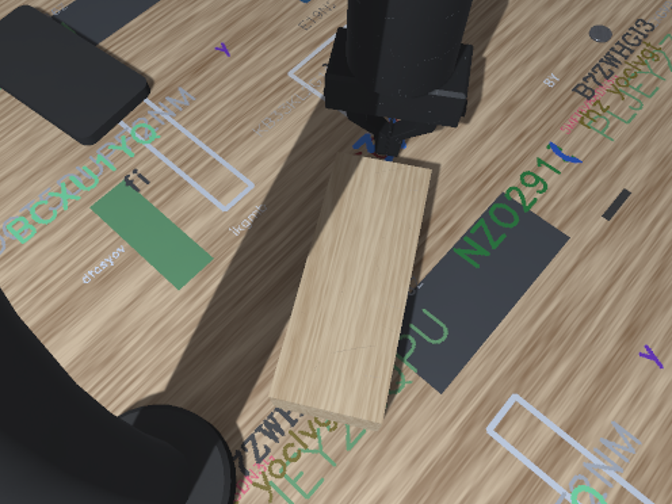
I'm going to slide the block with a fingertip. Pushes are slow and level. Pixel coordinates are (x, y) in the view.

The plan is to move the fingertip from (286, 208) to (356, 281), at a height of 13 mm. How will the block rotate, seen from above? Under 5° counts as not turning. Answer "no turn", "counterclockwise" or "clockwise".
clockwise
